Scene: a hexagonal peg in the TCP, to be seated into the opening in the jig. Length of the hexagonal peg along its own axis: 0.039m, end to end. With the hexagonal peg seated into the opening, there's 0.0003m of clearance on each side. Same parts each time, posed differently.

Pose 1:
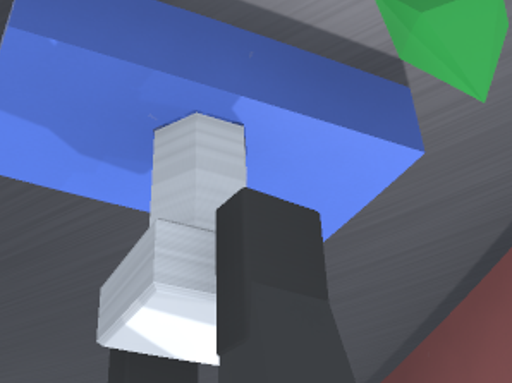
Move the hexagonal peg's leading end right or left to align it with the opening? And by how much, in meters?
Left, 0.0001 m
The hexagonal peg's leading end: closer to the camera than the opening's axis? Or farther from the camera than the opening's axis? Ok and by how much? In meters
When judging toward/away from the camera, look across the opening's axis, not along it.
Closer, 0.0001 m
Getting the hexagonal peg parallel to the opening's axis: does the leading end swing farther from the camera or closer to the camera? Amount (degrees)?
0°
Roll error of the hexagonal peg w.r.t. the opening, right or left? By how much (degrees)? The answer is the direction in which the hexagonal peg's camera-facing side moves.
Right, 1°
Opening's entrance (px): [200, 142]
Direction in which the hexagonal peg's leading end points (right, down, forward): [0.00, -0.77, 0.64]

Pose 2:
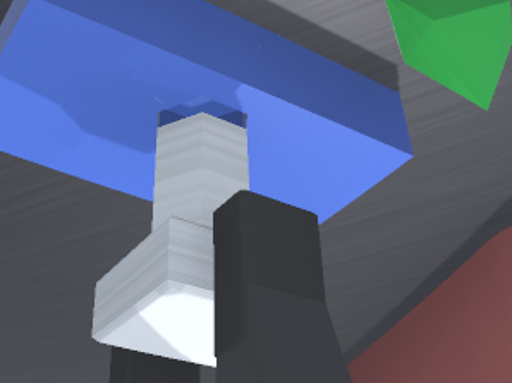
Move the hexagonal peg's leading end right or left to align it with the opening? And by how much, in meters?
0.0000 m
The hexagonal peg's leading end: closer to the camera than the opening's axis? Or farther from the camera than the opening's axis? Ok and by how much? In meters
0.0000 m
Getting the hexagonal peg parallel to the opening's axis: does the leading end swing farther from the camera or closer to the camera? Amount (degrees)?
0°
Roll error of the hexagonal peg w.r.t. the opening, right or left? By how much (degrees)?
0°
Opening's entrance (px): [201, 129]
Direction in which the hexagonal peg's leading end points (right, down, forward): [0.00, -0.77, 0.64]

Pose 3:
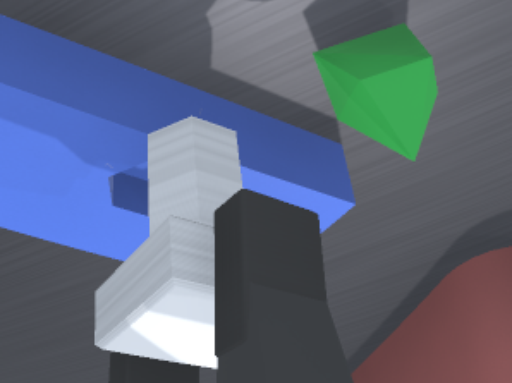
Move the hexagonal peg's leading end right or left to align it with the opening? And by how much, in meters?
Left, 0.0082 m
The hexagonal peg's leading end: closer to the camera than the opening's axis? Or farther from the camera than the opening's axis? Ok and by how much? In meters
Closer, 0.0134 m
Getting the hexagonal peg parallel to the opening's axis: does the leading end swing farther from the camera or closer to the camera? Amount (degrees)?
Farther, 1°
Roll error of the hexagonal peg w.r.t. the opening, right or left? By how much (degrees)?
0°
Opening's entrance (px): [151, 190]
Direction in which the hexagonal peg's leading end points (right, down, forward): [-0.07, -0.74, 0.66]

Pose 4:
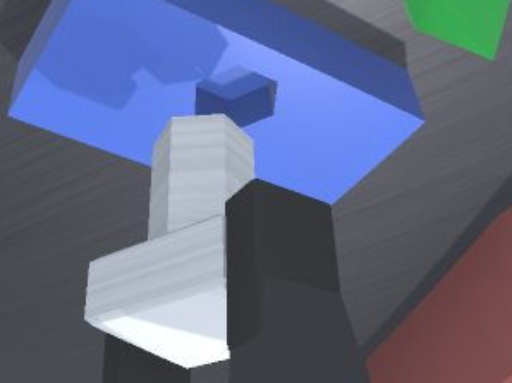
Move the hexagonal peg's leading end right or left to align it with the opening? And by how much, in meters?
Right, 0.0073 m
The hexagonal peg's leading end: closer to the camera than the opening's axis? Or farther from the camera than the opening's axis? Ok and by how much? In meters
Closer, 0.0057 m
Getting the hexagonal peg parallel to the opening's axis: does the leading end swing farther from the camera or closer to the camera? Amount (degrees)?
Farther, 4°
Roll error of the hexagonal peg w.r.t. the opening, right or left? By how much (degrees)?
Right, 23°
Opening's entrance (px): [235, 99]
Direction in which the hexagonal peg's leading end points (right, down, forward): [0.00, -0.77, 0.64]

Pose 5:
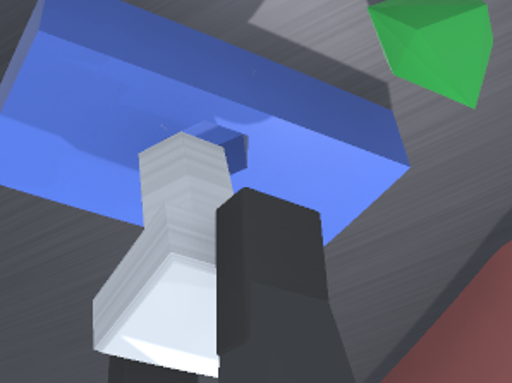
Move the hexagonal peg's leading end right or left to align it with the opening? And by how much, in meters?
Right, 0.0050 m
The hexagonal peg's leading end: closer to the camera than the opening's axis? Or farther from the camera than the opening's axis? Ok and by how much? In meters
Closer, 0.0005 m
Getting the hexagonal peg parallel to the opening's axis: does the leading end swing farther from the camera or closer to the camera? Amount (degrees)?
Closer, 7°
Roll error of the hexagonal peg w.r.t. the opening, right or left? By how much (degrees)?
Right, 2°
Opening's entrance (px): [205, 154]
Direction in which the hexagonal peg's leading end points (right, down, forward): [-0.12, -0.61, 0.79]

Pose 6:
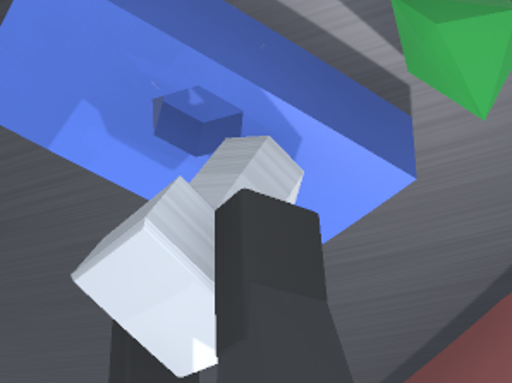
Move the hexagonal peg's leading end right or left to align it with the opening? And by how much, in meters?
Left, 0.0136 m
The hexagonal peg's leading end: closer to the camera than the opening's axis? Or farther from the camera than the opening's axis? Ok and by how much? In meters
Farther, 0.0071 m
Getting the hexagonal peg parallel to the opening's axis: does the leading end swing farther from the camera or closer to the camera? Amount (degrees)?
Closer, 8°
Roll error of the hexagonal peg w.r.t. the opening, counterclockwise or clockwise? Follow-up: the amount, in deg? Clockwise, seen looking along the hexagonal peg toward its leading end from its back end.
Clockwise, 3°
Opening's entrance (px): [197, 123]
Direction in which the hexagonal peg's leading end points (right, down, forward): [0.45, -0.51, 0.73]

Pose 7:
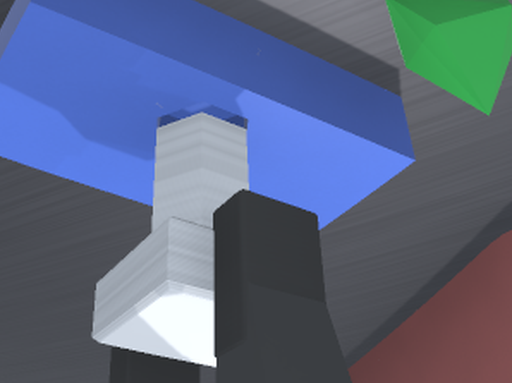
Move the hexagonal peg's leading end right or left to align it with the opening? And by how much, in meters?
Right, 0.0002 m
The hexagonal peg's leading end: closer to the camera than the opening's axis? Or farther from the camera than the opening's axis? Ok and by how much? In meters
Closer, 0.0001 m
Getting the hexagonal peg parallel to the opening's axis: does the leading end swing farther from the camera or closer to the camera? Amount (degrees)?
0°
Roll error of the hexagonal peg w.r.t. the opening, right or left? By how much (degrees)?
0°
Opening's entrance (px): [202, 134]
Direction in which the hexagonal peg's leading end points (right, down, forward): [0.00, -0.77, 0.64]

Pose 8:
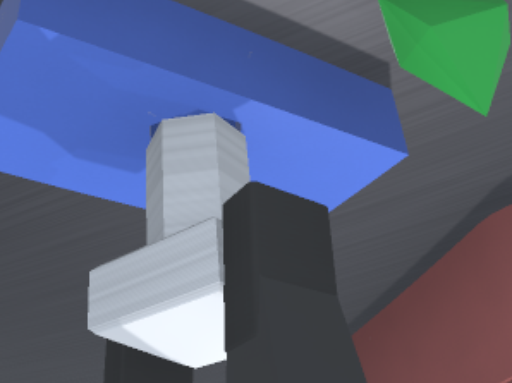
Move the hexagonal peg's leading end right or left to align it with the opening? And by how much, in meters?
0.0000 m
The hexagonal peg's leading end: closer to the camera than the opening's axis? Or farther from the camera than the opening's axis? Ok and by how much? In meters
0.0000 m
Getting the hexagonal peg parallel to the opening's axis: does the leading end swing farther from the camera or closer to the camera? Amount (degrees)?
Closer, 2°
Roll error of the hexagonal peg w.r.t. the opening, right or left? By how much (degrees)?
Right, 20°
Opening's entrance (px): [195, 140]
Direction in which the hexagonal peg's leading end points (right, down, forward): [-0.05, -0.78, 0.62]
